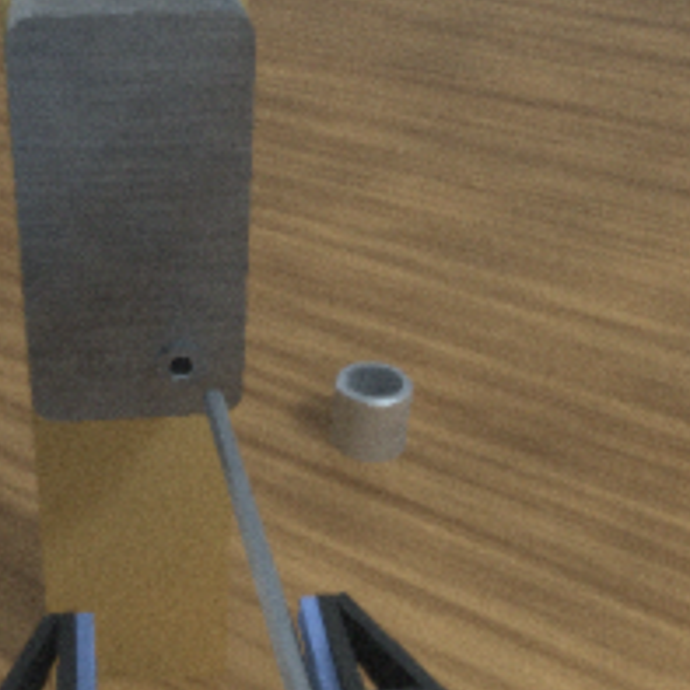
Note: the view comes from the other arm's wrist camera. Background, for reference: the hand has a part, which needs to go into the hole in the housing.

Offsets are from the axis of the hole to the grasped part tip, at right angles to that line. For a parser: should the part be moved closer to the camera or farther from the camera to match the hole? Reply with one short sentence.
It should be moved closer to the camera.

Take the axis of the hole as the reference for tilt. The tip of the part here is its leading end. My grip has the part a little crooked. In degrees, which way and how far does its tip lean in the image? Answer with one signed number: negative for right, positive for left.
2.9°

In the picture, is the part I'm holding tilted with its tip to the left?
Yes

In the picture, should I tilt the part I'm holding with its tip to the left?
No

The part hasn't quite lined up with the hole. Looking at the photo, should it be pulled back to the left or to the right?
It should be pulled back to the left.

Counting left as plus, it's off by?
-4.2 mm
